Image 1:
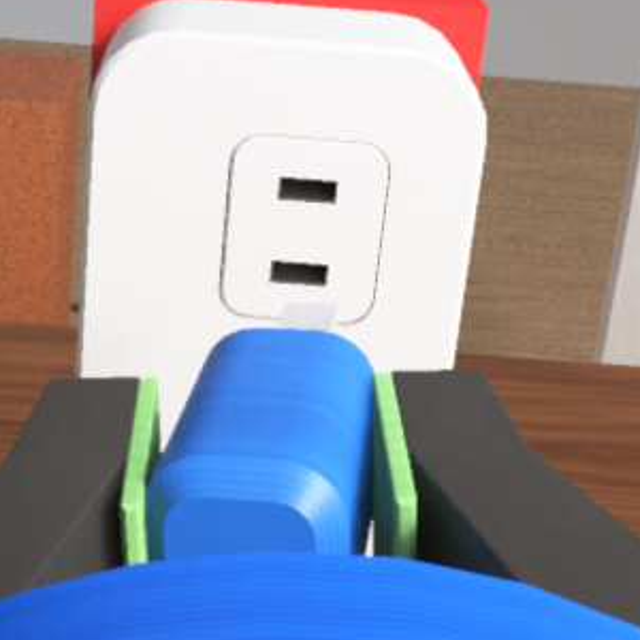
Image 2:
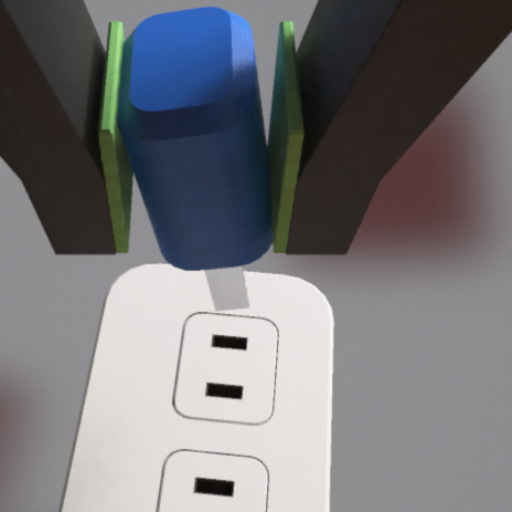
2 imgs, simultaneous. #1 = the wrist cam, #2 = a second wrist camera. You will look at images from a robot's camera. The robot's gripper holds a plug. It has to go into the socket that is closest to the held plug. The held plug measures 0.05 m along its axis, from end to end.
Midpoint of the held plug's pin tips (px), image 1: (313, 356)
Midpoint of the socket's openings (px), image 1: (303, 232)
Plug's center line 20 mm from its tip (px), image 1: (289, 435)
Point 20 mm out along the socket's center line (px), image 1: (308, 287)
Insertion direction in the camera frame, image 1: [0.01, -0.35, 0.94]
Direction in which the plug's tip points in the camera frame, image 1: [0.18, -0.34, 0.92]
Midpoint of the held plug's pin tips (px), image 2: (232, 279)
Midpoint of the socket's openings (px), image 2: (226, 366)
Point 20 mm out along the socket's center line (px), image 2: (229, 319)
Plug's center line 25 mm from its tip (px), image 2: (211, 187)
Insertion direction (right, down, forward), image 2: [0.00, 0.53, 0.85]
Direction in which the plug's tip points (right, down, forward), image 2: [0.17, 0.54, 0.83]
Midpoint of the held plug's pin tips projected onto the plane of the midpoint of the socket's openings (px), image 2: (226, 373)
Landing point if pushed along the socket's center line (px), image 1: (302, 244)
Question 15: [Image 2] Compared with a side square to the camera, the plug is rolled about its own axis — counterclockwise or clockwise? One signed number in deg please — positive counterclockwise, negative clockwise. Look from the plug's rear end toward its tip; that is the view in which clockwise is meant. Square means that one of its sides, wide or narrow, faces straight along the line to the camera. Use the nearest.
-9
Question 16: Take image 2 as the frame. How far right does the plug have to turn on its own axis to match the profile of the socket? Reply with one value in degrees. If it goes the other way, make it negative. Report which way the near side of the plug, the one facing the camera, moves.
-6
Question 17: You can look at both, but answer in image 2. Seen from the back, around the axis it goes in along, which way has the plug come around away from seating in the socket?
Counterclockwise
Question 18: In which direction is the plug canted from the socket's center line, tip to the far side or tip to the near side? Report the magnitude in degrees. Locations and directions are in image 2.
0 degrees
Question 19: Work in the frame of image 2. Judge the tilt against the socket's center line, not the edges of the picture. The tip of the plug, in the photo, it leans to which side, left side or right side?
right
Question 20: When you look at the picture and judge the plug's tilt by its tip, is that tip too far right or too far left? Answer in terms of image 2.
The tip is too far right.
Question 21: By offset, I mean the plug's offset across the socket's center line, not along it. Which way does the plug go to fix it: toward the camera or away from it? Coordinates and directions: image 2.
Away from the camera, 1.8 mm.
